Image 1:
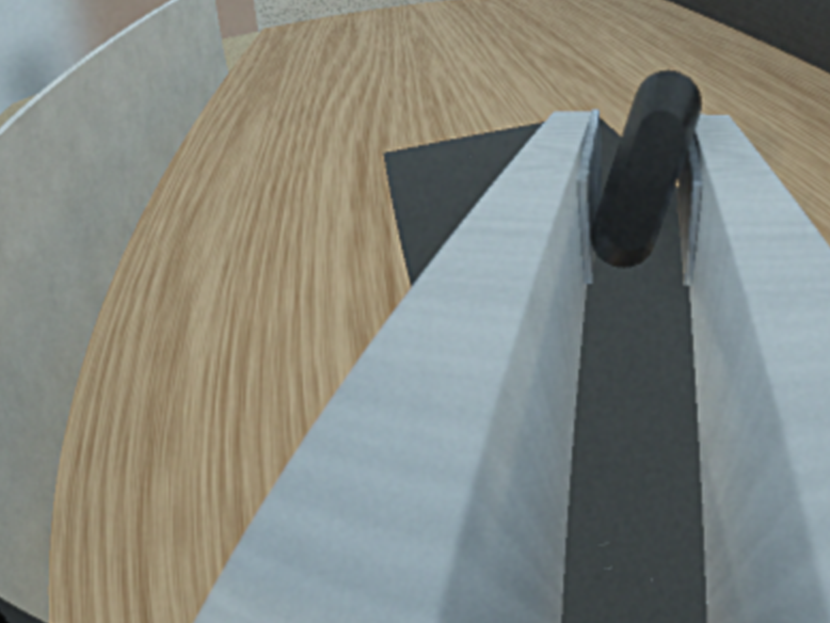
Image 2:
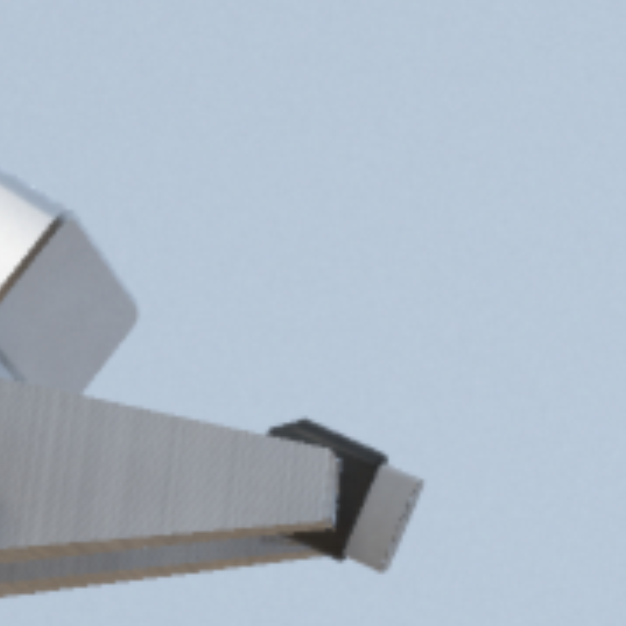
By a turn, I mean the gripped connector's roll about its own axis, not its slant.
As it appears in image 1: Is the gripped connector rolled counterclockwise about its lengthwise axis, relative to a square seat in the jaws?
no
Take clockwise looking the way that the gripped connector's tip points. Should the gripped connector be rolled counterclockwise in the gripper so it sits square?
yes
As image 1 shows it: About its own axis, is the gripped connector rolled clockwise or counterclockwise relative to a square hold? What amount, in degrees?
clockwise, 17 degrees
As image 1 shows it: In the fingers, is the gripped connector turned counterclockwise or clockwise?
clockwise
